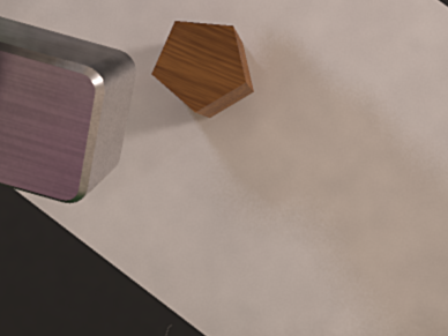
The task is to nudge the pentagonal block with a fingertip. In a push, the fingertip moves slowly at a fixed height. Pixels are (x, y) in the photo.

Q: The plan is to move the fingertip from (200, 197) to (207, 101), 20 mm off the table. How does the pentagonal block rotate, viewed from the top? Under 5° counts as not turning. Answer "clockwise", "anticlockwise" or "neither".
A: neither
